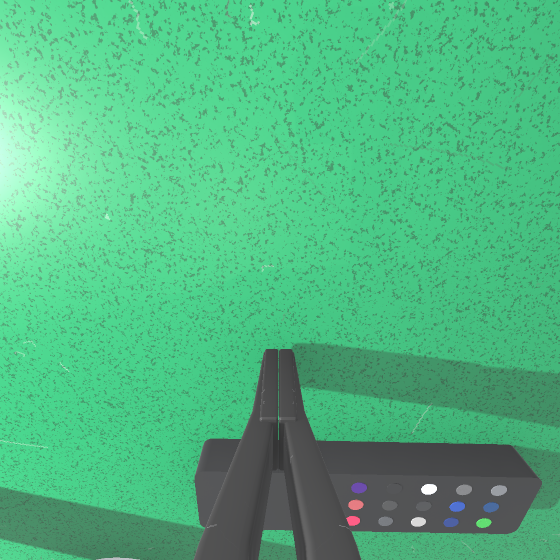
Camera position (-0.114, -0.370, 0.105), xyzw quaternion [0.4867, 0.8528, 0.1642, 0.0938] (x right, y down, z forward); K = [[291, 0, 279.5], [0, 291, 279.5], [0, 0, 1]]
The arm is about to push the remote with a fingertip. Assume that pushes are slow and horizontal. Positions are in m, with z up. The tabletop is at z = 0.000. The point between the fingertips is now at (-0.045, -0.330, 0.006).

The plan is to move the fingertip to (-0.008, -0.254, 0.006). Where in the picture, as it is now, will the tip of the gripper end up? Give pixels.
(370, 484)

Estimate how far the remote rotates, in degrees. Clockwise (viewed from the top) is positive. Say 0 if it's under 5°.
0

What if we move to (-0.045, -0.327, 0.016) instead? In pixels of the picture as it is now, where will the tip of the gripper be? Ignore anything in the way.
(285, 391)

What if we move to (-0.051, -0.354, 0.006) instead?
(232, 335)
